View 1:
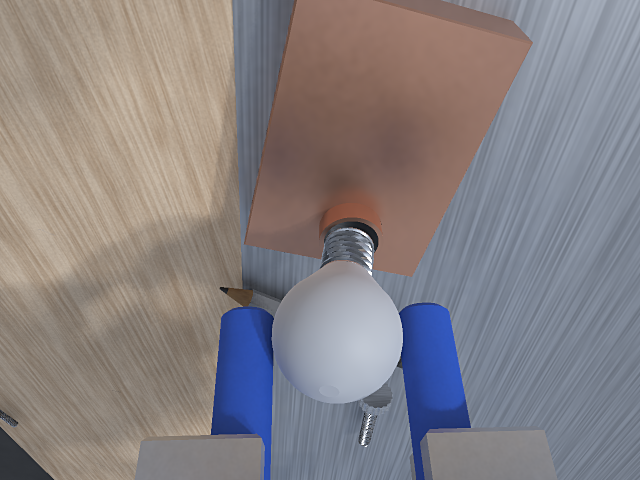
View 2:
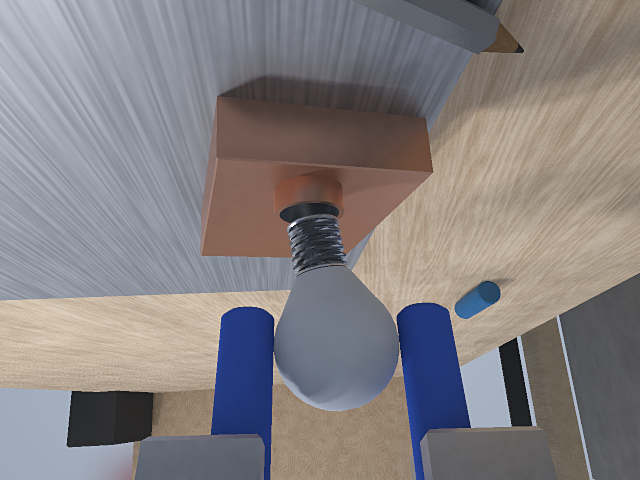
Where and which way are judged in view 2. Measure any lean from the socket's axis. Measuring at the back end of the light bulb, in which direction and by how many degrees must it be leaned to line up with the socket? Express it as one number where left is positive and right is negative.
+7.5°
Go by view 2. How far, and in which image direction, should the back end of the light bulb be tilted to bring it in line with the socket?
7.5° to the left
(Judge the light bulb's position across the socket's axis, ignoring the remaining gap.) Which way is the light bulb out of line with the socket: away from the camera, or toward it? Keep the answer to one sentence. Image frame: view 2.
It is out of line away from the camera.
